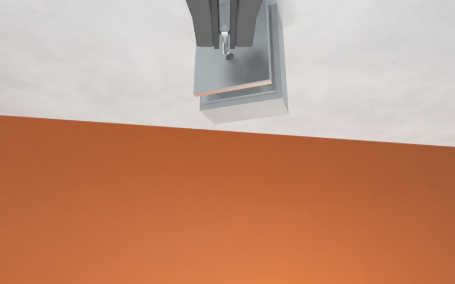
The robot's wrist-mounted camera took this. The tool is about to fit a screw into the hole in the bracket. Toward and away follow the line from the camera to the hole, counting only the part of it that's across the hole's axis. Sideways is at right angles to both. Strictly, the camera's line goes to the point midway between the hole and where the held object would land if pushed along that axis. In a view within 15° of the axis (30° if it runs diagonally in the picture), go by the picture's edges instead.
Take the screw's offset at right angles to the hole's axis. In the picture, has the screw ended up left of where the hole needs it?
Yes
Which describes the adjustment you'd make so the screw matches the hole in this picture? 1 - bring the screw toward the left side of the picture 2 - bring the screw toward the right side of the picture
2
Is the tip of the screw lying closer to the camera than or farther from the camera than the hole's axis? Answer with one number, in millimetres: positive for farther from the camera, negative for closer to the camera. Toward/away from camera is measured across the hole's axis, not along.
1.7
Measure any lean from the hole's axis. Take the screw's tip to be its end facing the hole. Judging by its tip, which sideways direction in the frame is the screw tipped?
Left
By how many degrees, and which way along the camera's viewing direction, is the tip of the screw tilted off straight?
10° away from the camera
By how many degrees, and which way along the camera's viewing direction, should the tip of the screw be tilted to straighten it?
10° toward the camera
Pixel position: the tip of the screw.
[224, 52]
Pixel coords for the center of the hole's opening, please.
[229, 56]
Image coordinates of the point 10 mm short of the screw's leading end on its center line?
[224, 38]
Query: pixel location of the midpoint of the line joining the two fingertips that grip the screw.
[224, 35]
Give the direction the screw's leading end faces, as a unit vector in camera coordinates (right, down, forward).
[0.00, 0.29, 0.96]
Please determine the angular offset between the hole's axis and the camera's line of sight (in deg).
40
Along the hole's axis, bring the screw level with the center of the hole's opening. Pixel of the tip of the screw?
[226, 54]
